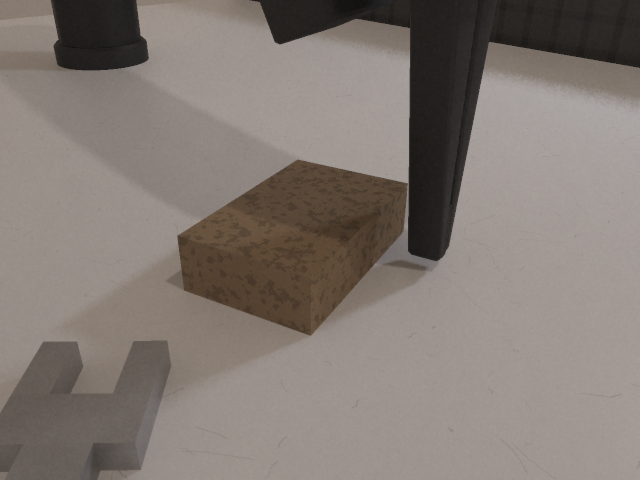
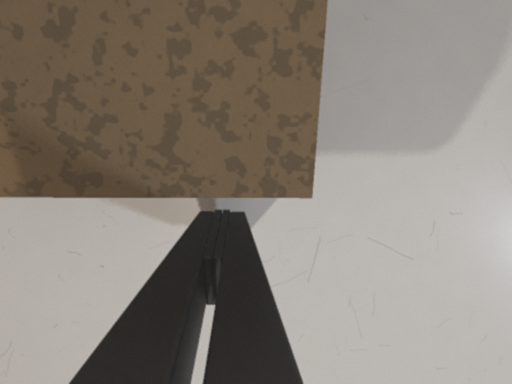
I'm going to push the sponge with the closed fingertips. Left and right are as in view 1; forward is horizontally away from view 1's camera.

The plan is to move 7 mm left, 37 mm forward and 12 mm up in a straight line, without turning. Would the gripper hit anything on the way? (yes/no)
yes
